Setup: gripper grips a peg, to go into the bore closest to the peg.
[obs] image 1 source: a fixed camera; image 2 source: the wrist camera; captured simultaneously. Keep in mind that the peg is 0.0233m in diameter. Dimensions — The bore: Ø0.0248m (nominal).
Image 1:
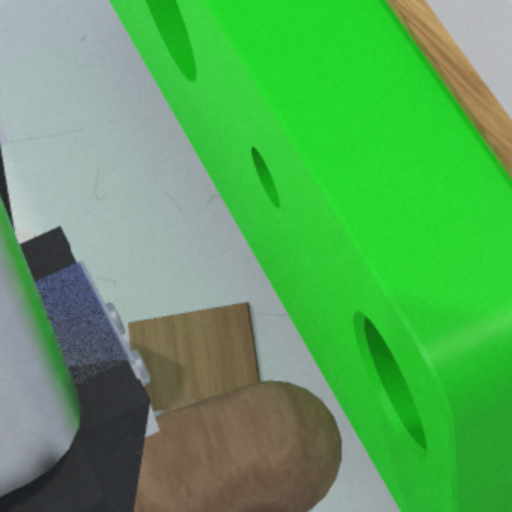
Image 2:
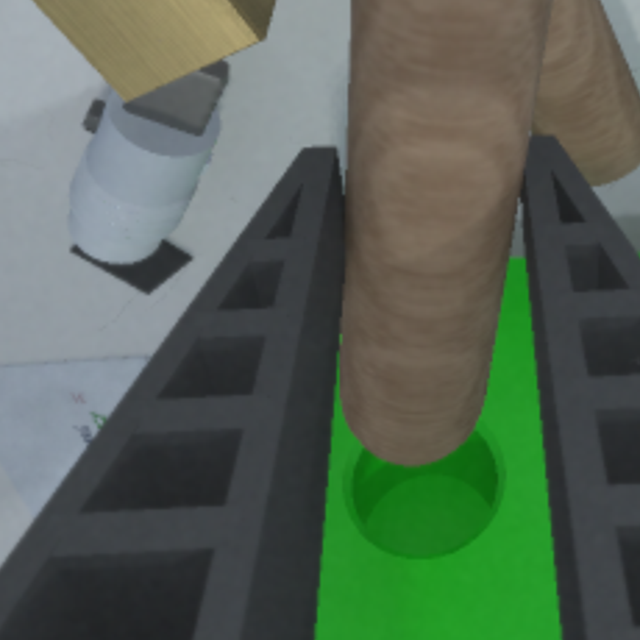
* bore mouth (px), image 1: [389, 385]
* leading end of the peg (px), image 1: [337, 428]
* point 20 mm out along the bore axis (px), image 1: [281, 436]
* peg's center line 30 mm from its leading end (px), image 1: [164, 488]
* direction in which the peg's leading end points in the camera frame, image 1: [0.93, -0.30, 0.20]
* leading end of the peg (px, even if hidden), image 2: [408, 426]
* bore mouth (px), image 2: [424, 474]
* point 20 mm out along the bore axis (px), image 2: [418, 402]
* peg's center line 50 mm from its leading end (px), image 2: [430, 206]
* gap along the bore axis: 11.0 mm
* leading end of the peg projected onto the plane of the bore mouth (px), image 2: [412, 464]
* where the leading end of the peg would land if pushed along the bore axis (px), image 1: [395, 400]
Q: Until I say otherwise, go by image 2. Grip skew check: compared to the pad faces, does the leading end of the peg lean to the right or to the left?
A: left
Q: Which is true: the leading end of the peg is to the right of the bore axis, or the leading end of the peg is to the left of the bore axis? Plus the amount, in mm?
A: left, 1.8 mm
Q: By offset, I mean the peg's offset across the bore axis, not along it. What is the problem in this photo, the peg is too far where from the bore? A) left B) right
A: A
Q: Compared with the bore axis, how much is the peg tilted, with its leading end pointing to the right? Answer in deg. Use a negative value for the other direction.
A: -6.8
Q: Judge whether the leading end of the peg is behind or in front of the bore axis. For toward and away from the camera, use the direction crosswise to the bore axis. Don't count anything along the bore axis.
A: behind
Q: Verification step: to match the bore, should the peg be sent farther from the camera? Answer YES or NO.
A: NO
